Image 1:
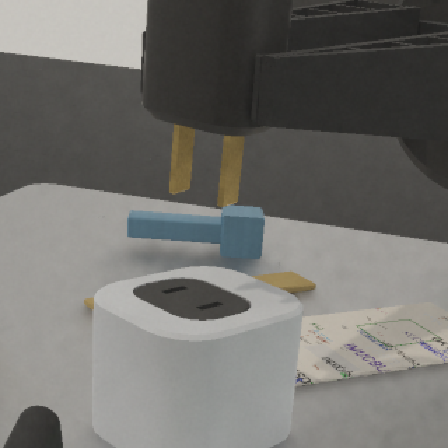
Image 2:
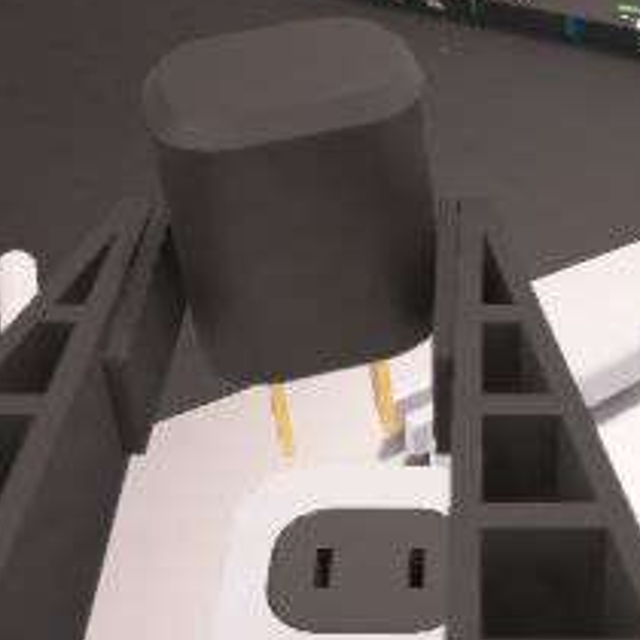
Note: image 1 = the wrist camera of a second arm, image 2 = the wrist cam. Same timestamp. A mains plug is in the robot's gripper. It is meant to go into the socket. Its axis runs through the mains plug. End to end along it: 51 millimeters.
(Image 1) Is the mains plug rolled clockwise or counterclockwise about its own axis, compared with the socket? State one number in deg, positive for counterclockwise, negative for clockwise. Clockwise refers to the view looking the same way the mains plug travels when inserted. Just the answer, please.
16
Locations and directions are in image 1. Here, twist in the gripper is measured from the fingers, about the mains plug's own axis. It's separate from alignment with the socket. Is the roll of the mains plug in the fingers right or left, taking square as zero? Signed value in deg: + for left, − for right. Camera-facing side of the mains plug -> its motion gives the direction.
-16
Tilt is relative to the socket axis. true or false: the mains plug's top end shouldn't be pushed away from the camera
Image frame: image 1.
false
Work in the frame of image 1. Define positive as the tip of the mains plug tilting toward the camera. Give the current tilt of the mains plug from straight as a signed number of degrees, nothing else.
-2
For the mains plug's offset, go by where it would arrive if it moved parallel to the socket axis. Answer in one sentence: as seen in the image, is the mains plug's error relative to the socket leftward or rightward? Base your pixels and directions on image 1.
Its error is rightward.
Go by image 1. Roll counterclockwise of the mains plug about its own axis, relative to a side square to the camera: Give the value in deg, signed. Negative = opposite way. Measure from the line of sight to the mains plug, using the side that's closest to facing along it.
-31
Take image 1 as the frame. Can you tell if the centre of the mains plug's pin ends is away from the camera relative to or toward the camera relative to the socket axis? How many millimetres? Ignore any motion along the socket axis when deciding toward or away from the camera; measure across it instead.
Toward, 3 mm
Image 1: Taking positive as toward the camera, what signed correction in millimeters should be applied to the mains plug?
-3 mm
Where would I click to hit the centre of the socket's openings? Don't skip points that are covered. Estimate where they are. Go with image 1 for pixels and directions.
(192, 297)
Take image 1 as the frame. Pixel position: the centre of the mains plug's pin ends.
(203, 198)
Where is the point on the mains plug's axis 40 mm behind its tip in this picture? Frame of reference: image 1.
(219, 7)
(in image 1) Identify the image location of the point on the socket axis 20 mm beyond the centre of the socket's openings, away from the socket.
(196, 215)
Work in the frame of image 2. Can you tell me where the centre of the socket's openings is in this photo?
(369, 567)
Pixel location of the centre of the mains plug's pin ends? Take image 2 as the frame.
(336, 429)
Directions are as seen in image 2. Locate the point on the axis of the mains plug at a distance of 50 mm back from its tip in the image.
(281, 76)
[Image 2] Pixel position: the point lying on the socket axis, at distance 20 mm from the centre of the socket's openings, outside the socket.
(361, 462)
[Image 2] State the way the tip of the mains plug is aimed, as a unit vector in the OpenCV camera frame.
[0.04, 0.79, 0.61]
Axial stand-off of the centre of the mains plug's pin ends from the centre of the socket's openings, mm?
25 mm
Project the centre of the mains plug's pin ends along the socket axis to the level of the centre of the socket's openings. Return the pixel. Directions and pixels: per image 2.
(348, 562)
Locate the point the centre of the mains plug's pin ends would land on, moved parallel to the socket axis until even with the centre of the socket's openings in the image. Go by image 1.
(197, 302)
